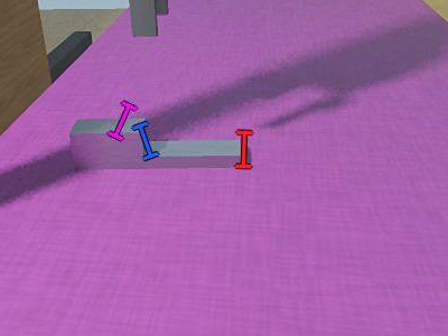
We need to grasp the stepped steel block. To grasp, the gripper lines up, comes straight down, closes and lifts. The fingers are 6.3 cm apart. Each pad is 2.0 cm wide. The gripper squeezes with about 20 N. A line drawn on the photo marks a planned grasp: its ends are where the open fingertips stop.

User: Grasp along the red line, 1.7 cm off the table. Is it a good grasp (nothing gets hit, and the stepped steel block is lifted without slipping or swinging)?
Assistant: No
